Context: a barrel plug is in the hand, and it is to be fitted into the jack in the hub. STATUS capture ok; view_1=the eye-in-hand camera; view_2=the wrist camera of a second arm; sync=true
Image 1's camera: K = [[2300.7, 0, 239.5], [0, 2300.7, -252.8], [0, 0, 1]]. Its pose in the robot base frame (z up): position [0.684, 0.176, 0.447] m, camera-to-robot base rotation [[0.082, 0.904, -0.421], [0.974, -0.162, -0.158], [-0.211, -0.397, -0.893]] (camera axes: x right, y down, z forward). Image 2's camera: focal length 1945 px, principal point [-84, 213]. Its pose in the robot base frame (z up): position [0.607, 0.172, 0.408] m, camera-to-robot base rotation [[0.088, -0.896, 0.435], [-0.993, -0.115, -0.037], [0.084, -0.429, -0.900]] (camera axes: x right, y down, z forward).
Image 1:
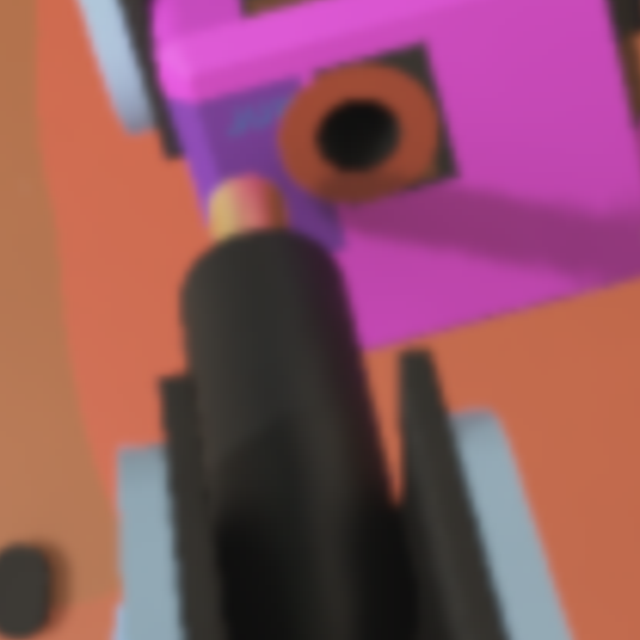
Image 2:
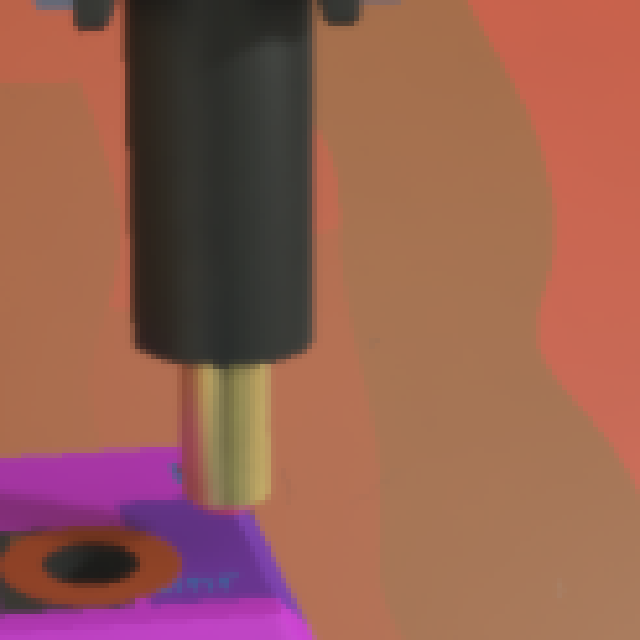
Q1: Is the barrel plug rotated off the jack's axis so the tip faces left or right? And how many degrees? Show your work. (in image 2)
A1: Tip at [225, 502]
30 mm back along its center line: [217, 32]
If it were straight, that would be at [219, 32]
The difference has a component of 2.0 px left
At about 17.15 px/mm, that's 2.0 / 17.15 = 0.1 mm
Its rear end leans asin(0.1 / 30) = 0° that way
Answer: 0°
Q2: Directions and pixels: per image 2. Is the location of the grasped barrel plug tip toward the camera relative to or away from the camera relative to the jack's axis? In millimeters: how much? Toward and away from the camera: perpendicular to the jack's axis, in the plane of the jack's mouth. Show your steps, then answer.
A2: Image 2: tip at [225, 502], jack at [90, 564]
Image 1: tip at [246, 203], jack at [358, 135]
Let g be the gap along the axis, d the offset away from image 2's camera, and s the offset to the right in image 2
s ≈ 8.5 mm
In image 2 it looks 3.7 mm out along the axis: 0.9 g + 0.44 d - 0.02 s = 3.7
In image 1 it looks 2.6 mm out along the axis: 0.55 g + 0.83 d - 0.12 s = 2.6
Solving: g = 3.2 mm, d = 2.2 mm
Answer: Away, 2.2 mm
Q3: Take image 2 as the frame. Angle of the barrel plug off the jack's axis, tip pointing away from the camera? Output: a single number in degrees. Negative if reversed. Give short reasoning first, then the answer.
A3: Tip at [225, 502]
30 mm back along its center line: [217, 32]
If it were straight, that would be at [219, 32]
The difference has a component of 0.4 px away from the camera
At about 3.17 px/mm, that's 0.4 / 3.17 = 0.1 mm
Its rear end leans asin(0.1 / 30) = 0° that way
Answer: 0
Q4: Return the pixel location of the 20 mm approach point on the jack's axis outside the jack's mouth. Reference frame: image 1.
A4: [403, 307]
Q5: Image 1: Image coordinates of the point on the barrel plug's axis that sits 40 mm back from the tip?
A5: [321, 627]
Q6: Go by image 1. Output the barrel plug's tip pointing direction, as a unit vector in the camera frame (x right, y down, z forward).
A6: [-0.10, -0.39, 0.92]
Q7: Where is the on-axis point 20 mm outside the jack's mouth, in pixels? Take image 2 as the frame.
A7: [80, 260]
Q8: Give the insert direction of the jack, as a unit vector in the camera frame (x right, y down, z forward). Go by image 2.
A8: [0.05, 0.96, 0.27]
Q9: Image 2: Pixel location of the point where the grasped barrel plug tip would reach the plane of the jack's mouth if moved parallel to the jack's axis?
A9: [226, 548]
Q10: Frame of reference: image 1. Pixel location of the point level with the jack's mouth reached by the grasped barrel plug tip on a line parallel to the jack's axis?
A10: [241, 177]
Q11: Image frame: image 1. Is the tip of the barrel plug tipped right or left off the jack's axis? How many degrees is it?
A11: 0°
